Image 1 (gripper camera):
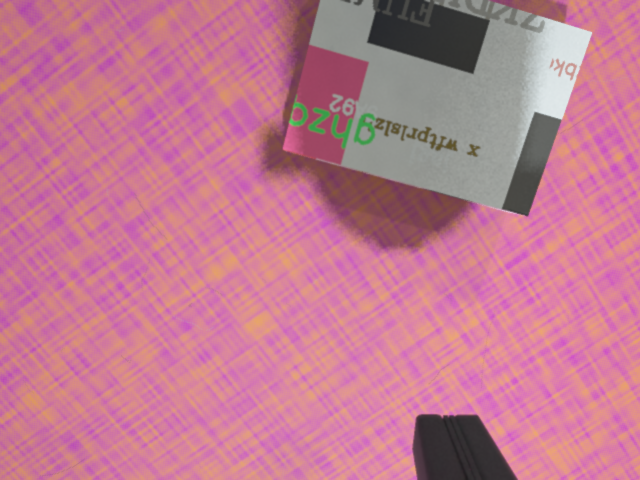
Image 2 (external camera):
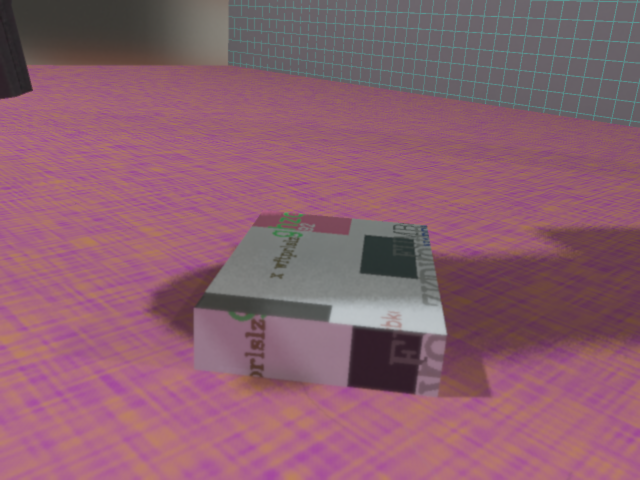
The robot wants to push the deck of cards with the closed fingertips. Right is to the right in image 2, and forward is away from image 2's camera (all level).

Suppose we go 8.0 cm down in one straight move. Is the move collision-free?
No
